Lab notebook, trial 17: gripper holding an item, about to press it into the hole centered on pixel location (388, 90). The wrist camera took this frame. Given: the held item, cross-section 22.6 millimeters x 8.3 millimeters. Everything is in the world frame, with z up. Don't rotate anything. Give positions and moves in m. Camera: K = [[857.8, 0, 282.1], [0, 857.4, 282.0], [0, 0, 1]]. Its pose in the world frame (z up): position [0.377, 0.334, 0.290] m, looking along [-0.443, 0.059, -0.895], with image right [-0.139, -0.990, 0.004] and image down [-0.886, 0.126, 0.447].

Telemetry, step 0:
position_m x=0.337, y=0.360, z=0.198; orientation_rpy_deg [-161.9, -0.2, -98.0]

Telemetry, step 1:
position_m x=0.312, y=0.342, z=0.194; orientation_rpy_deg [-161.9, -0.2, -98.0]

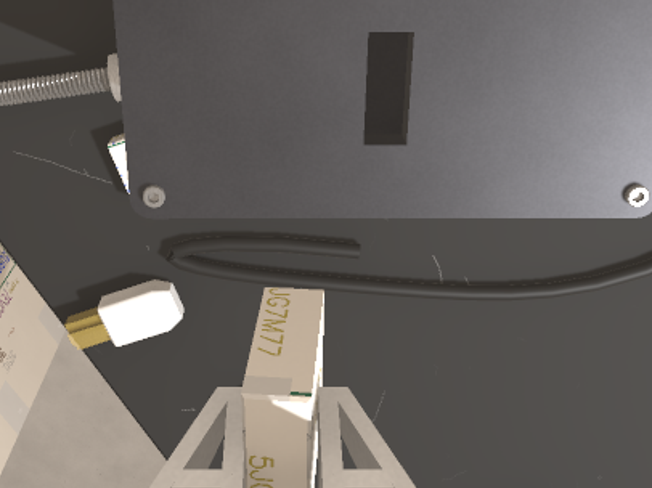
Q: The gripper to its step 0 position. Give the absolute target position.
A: x=0.337, y=0.360, z=0.198

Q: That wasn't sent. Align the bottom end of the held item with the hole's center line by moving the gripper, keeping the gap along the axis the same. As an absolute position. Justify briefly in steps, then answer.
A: Now at x=0.312, y=0.342, z=0.194
Move by x=0.018, y=-0.023, z=0.000
x: 0.312 + 0.018 = 0.330
y: 0.342 - 0.023 = 0.319
z: 0.194 + 0.000 = 0.194
=> x=0.330, y=0.319, z=0.194

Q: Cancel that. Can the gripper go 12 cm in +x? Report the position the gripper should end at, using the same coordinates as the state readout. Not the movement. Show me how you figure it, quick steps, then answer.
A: Now at x=0.312, y=0.342, z=0.194
Move by x=0.120, y=0.000, z=0.000
x: 0.312 + 0.120 = 0.432
y: 0.342 + 0.000 = 0.342
z: 0.194 + 0.000 = 0.194
=> x=0.432, y=0.342, z=0.194
